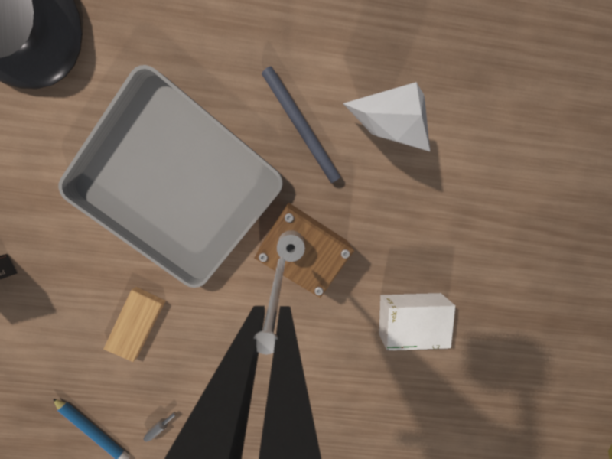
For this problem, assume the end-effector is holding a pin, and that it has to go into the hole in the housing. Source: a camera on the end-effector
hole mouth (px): (290, 248)
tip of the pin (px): (282, 256)
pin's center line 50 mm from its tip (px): (274, 299)
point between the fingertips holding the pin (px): (272, 309)
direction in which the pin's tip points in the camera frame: [-0.01, -0.29, 0.96]
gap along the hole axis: 15 mm
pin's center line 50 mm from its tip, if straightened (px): (276, 291)
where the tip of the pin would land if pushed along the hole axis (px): (283, 249)
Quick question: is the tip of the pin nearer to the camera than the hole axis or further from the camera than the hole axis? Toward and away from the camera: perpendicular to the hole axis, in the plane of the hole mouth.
further
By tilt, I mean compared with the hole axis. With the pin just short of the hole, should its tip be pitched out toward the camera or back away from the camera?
Back away from the camera
